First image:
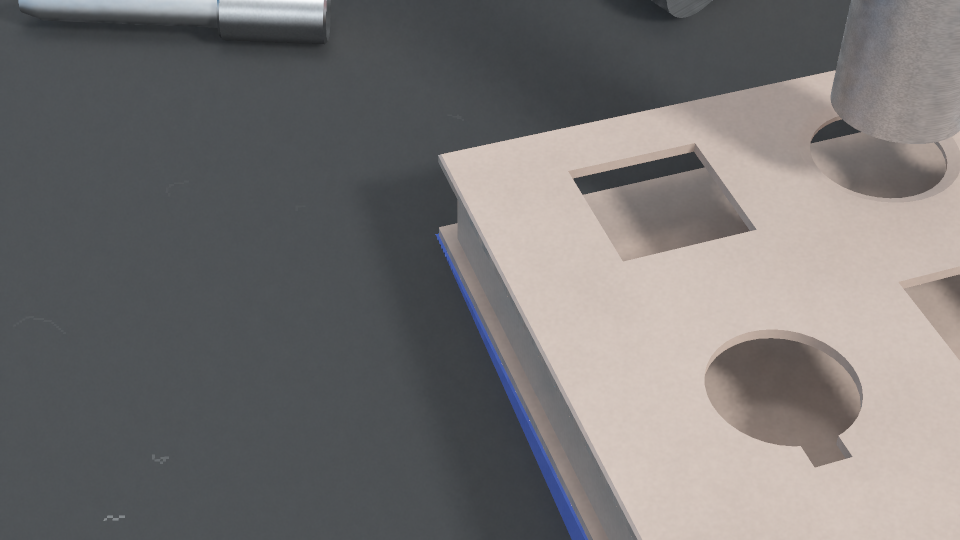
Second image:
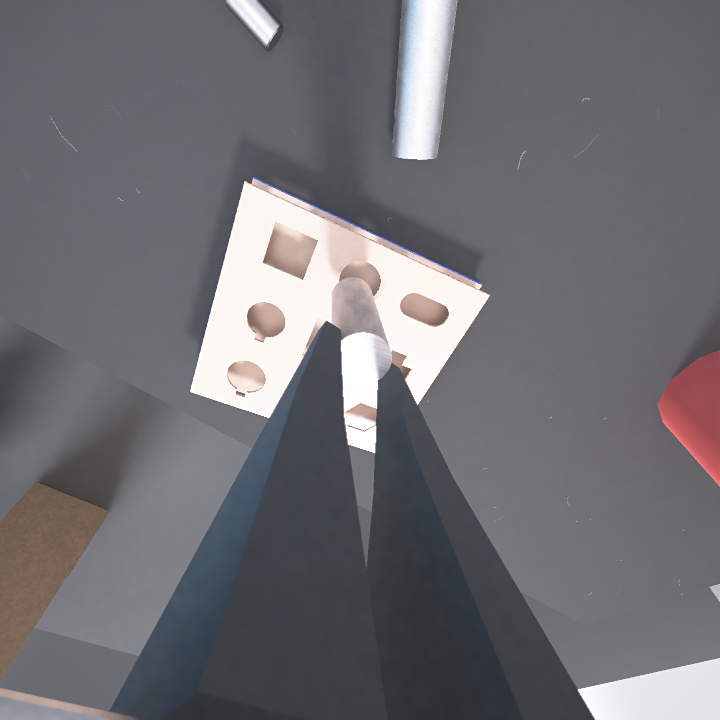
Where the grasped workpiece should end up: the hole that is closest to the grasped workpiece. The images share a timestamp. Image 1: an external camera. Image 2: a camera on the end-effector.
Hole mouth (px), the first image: (879, 149)
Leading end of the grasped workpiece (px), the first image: (897, 106)
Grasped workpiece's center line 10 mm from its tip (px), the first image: (912, 47)
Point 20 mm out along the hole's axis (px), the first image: (904, 44)
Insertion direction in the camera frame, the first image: [-0.01, 0.73, 0.69]
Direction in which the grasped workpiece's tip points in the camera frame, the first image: [-0.04, 0.78, 0.63]
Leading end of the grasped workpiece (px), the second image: (351, 297)
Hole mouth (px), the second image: (360, 282)
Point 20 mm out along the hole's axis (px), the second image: (360, 296)
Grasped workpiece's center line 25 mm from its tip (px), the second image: (355, 316)
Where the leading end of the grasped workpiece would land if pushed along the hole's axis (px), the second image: (352, 288)
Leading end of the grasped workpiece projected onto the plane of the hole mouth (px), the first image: (882, 170)
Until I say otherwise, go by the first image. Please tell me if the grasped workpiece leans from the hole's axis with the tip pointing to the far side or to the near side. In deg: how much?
5 degrees to the near side
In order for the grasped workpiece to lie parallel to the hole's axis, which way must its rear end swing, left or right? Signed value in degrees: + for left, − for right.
0
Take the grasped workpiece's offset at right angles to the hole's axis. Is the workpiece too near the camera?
Yes
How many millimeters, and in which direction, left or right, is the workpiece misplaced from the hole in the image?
1.2 mm, right
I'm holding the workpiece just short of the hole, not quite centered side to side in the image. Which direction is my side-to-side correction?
Leftward.
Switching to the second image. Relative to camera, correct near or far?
Near
